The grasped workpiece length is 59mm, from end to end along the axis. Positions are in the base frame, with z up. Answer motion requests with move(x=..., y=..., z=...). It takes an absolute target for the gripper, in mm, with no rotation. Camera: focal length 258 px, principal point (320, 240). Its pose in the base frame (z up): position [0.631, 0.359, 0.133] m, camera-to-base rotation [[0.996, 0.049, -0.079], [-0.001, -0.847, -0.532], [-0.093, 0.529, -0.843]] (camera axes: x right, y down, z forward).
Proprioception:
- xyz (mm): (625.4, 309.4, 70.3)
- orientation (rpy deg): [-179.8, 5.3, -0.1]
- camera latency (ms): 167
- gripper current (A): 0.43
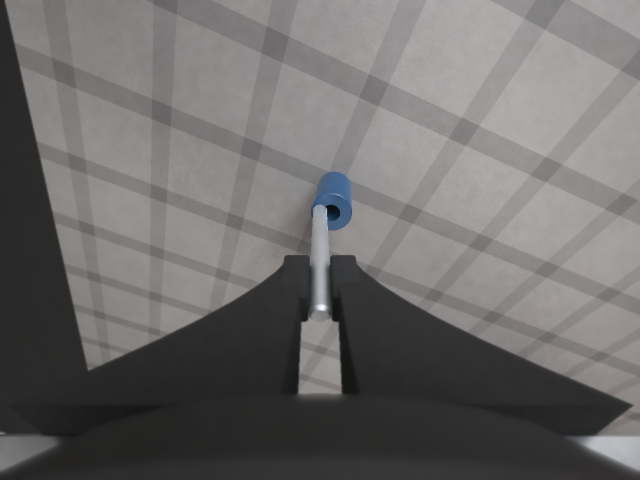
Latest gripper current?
0.43 A
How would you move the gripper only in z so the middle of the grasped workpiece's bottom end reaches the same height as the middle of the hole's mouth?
move(x=625.4, y=309.4, z=69.9)
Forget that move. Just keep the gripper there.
move(x=625.4, y=309.4, z=70.3)
